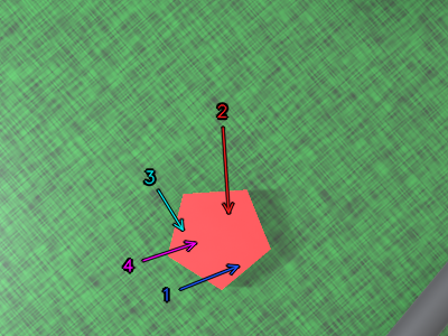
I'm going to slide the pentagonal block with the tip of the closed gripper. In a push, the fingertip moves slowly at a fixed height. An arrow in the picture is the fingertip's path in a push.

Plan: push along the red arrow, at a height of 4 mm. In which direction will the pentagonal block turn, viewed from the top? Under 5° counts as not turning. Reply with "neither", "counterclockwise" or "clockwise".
clockwise
